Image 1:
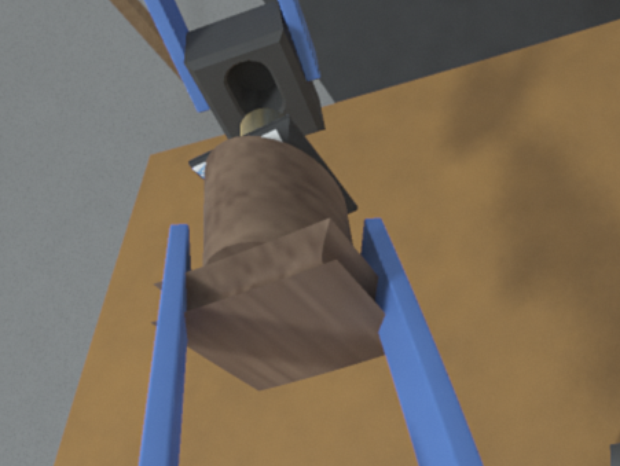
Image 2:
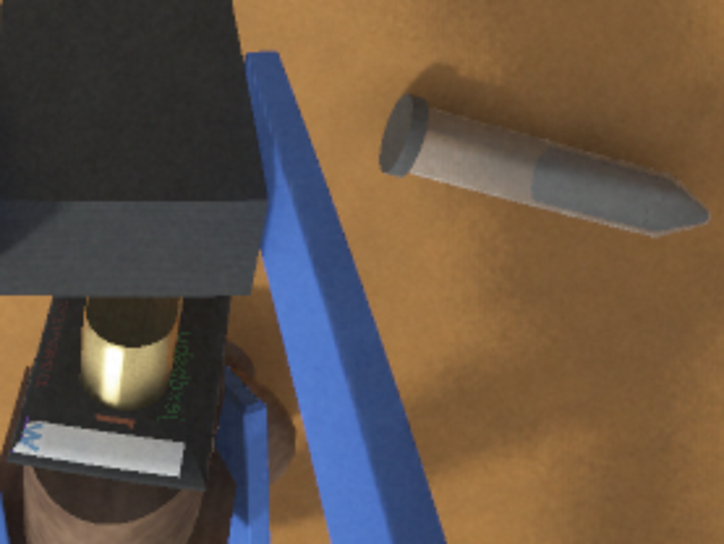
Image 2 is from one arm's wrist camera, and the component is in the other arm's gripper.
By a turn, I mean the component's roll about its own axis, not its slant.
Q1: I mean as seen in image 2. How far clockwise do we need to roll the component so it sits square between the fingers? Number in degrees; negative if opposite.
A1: -32
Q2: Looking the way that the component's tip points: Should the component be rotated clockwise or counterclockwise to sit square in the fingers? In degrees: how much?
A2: clockwise, 32°
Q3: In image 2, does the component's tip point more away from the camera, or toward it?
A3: toward
